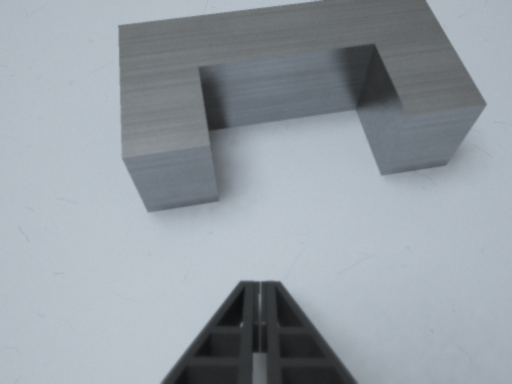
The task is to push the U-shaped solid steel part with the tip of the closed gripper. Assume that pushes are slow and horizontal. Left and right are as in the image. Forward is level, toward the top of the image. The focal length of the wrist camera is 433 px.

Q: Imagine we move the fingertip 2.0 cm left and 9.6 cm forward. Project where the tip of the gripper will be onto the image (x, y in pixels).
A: [205, 40]

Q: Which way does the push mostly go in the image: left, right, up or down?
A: up

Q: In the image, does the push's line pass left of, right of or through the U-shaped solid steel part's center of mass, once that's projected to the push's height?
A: Left of it

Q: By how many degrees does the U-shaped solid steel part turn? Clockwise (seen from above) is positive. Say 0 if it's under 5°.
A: 37
